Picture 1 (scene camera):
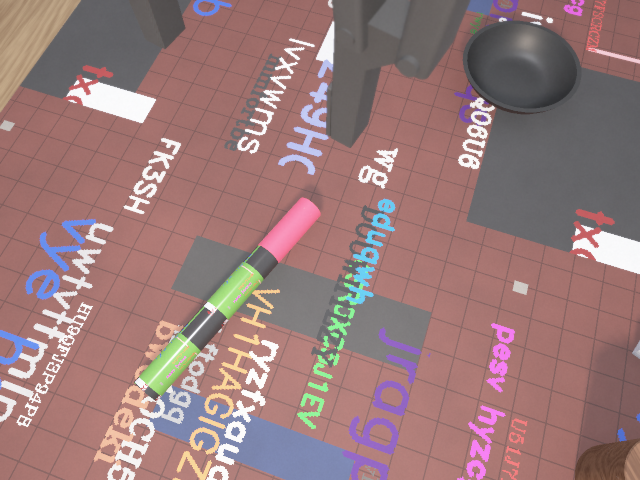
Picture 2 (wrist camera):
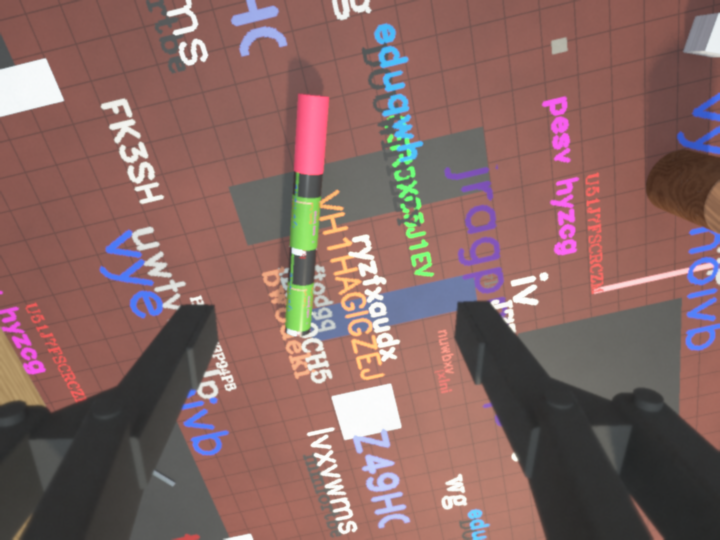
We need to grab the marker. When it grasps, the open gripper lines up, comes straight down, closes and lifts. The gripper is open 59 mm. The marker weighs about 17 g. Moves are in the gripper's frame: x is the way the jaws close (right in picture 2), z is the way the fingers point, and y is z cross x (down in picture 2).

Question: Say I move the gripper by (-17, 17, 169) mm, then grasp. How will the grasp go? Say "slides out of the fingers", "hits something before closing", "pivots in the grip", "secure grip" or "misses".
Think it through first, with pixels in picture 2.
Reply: Open fingertips: (255, 210) and (358, 209)
Their height above the table: 7 mm
Way in: clear.
The fingers overlap it by 9 mm from their tips.
Width at the pads: 16 mm
Once gripped, the pads press on it head-on.
Weight: about 17 g
Center of mass: (305, 222), 7 mm horizontally from the middle of where it's gripped
The pads can hold that.
Answer: secure grip
